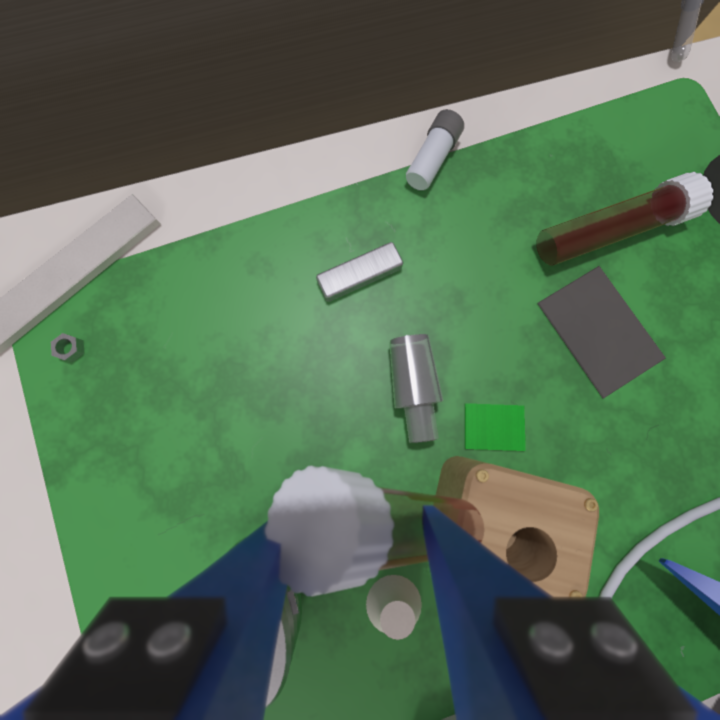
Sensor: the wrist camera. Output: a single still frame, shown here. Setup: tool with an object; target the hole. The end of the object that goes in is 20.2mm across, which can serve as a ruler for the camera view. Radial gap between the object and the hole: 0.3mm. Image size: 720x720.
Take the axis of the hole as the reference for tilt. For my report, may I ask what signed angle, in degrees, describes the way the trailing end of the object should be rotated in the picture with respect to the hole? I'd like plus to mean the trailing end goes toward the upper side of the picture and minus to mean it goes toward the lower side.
-10°
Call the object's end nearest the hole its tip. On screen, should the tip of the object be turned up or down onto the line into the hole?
up
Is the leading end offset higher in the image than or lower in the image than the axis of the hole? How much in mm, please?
13 mm higher
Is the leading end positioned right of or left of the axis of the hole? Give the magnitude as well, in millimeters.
31 mm left
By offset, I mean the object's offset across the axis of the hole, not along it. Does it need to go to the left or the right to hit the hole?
right
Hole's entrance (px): (531, 554)
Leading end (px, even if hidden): (458, 526)
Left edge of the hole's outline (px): (506, 554)
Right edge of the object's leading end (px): (482, 526)
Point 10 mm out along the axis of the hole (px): (543, 562)
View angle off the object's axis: 20°
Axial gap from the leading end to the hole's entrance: 8 mm
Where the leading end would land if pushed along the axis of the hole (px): (453, 521)
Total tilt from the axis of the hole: 36°
